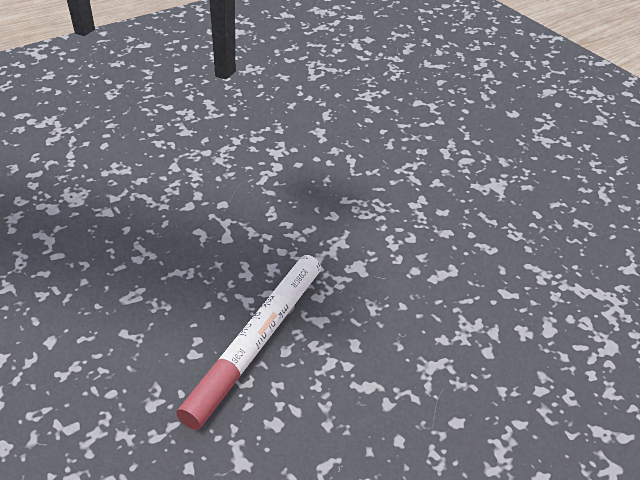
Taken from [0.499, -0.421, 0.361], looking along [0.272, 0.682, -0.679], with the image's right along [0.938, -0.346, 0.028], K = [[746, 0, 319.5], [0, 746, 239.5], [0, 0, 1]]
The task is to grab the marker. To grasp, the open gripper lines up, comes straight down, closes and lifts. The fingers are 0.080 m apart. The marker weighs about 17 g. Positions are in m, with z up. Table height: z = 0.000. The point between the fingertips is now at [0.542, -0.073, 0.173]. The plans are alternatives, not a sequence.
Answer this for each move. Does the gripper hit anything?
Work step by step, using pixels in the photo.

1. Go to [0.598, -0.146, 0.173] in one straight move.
Path of the gripper's tip: [152, 51] to [304, 108]
Height above the table: 0.173 m to 0.173 m
Nothing is in the way.
Answer: No

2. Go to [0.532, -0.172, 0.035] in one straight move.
Path of the gripper's tip: [152, 51] to [200, 374]
Height above the table: 0.173 m to 0.035 m
Nothing is in the way.
Answer: No
